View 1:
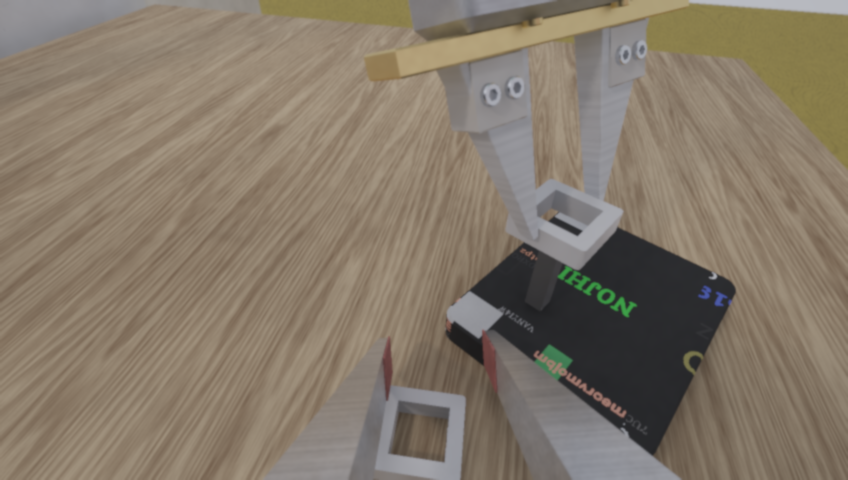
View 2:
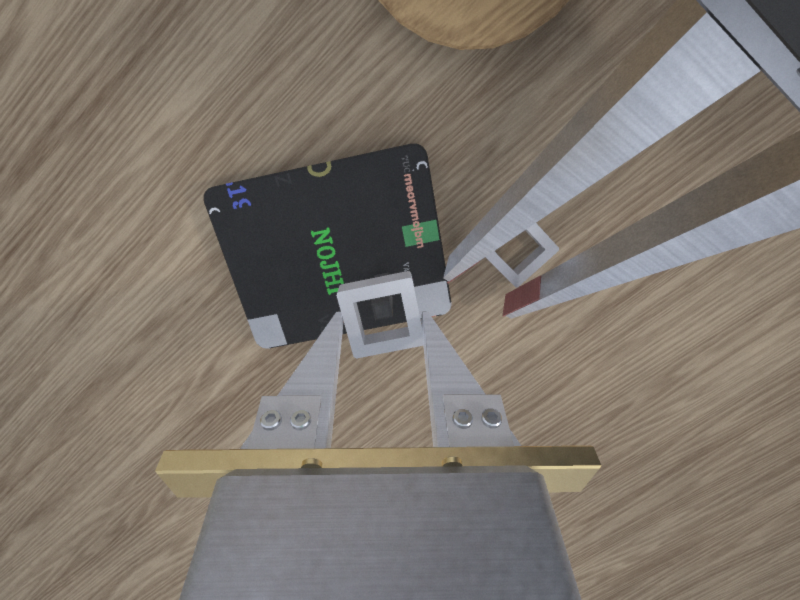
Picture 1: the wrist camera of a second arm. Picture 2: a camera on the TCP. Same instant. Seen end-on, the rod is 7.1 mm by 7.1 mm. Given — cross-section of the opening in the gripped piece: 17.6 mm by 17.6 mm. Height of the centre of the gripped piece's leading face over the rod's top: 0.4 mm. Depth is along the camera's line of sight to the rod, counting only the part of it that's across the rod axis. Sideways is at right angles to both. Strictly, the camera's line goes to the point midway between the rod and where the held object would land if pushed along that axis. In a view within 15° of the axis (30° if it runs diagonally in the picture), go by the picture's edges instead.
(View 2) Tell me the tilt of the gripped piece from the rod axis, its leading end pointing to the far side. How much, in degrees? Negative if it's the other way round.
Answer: 0
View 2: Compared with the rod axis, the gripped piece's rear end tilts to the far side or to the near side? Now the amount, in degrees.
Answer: 0 degrees
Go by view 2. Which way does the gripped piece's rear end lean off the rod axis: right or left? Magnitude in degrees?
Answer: 0 degrees
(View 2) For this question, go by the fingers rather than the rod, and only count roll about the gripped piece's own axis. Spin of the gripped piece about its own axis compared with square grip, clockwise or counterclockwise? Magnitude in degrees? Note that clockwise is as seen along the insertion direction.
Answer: 12 degrees counterclockwise
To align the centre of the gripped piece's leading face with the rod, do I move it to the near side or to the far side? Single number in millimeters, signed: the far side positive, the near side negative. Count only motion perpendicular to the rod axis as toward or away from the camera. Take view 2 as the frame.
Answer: 0
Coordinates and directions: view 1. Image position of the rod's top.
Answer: (559, 230)
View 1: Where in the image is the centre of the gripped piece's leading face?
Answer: (560, 230)
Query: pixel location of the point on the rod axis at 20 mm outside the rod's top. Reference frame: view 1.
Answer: (574, 181)
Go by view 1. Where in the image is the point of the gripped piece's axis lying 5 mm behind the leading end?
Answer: (563, 219)
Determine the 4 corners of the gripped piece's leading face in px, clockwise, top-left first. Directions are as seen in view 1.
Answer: (503, 231), (546, 196), (616, 229), (578, 271)
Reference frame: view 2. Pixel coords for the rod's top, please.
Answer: (382, 311)
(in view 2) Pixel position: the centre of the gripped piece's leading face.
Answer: (382, 310)
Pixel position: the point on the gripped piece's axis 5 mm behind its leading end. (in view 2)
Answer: (381, 316)
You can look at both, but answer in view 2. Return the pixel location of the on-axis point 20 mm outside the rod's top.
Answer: (381, 334)
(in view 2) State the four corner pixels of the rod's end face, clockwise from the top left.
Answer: (374, 306), (387, 304), (389, 316), (377, 318)
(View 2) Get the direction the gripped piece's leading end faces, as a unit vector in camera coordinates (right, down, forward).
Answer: [-0.03, -0.36, 0.93]
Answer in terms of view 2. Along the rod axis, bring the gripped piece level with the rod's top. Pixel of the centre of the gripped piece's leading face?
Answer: (382, 310)
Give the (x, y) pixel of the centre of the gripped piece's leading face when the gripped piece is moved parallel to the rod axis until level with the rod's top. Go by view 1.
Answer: (560, 231)
